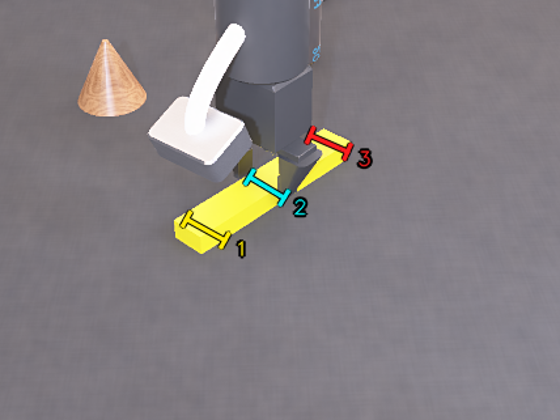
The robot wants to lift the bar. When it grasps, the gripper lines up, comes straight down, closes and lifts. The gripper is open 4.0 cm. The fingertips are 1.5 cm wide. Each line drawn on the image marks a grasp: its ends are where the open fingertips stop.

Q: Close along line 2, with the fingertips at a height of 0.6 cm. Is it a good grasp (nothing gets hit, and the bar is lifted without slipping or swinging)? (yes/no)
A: yes
